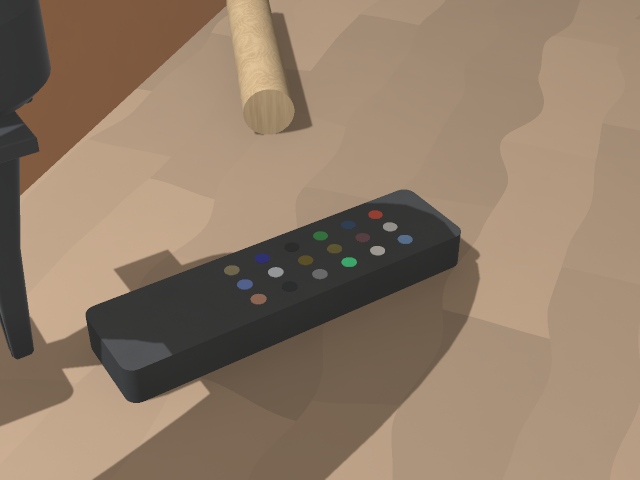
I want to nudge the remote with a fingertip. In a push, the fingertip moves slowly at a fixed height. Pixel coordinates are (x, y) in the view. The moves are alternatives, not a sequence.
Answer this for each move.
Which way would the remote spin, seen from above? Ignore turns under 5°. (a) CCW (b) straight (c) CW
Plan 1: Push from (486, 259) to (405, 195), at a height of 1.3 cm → a
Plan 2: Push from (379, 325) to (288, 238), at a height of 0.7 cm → a
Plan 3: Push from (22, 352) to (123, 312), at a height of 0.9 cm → b
